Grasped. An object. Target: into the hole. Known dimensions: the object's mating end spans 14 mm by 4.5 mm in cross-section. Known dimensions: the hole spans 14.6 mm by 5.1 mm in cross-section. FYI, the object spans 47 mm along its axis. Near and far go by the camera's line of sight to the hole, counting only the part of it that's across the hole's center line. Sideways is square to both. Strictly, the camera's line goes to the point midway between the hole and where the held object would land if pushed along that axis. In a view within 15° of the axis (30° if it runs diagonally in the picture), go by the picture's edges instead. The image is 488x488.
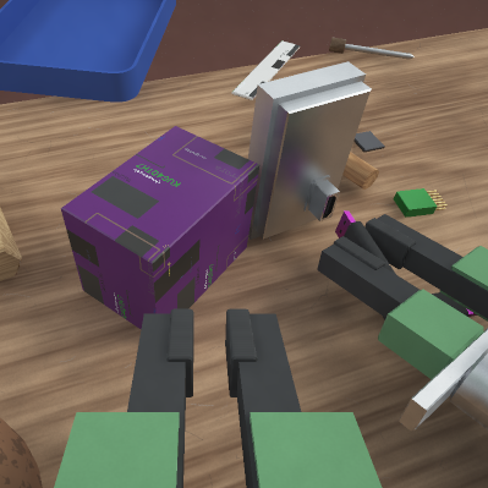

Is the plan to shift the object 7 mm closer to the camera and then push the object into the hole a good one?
No. Tilt the object's rear end 9° right and 8° farther from the camera, pivoting on its leading end. Roll it 4° counterclockwise, as seen from its rear end. Then make that move, and slide it straight in.
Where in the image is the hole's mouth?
(329, 206)
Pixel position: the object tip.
(343, 220)
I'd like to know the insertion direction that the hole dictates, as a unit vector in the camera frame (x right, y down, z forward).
[-0.45, -0.71, 0.54]
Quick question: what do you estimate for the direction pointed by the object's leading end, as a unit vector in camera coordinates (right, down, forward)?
[-0.25, -0.77, 0.59]
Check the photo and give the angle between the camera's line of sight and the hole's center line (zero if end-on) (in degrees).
60
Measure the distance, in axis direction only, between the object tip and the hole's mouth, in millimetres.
7
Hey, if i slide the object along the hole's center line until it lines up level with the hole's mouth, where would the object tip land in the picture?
(334, 212)
